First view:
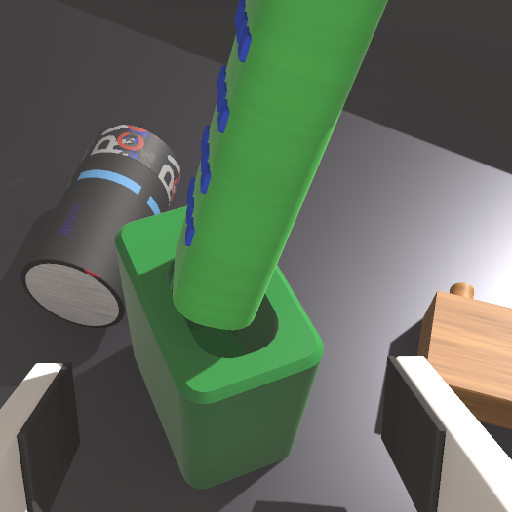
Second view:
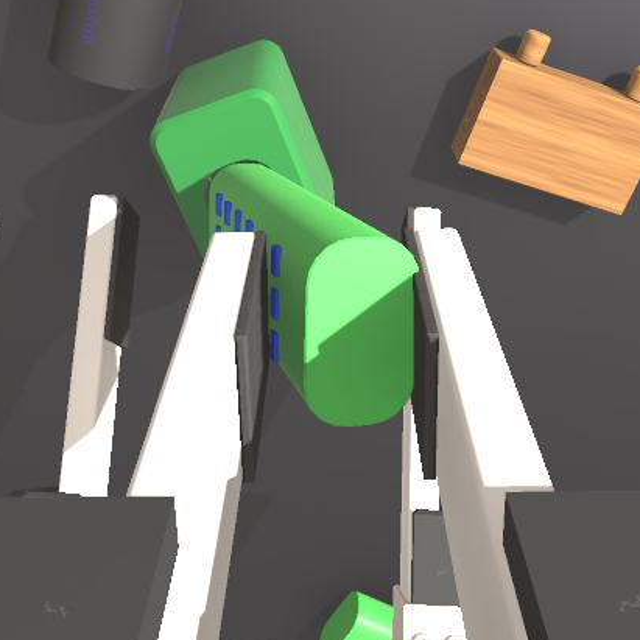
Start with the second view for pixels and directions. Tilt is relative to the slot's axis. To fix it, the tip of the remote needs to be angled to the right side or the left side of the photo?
It needs to be angled to the right side.
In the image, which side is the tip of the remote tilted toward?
Left
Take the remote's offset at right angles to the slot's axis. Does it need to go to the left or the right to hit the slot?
right
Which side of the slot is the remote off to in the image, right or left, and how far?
Left, 2 mm
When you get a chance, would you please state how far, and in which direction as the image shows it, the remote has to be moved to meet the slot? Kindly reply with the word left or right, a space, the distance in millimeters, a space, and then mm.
right 2 mm
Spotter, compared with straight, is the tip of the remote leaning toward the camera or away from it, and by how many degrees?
Away from the camera, 16°
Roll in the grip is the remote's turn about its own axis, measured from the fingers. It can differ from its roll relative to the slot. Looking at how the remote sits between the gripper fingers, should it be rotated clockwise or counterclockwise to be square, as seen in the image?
Counterclockwise
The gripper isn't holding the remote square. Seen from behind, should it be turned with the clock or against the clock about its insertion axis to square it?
It should be turned against the clock.
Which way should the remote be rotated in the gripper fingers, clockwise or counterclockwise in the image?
Counterclockwise
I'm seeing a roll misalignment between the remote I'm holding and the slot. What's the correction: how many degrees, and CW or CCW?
24° CCW
